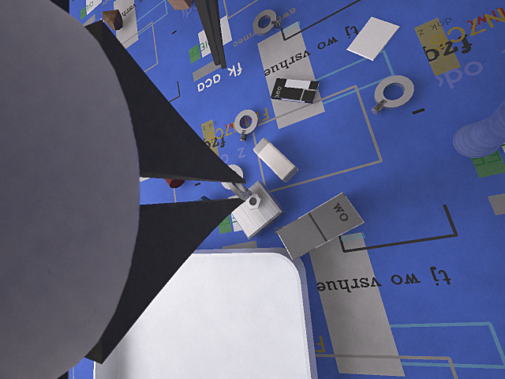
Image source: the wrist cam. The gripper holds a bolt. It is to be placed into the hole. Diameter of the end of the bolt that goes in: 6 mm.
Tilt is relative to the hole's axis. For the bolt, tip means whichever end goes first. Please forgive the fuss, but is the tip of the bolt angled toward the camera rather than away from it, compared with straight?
Yes
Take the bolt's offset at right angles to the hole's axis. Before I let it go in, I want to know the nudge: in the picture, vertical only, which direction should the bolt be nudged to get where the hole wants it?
Down
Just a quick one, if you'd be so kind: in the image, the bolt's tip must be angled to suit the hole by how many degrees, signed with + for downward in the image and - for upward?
-11°
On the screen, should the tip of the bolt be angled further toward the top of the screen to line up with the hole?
Yes
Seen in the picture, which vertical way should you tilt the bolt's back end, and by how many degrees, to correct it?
Down, 11°
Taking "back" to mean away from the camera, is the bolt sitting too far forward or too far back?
too far back
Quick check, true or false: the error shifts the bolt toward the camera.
False
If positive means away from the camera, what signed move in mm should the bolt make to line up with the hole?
-4.2 mm
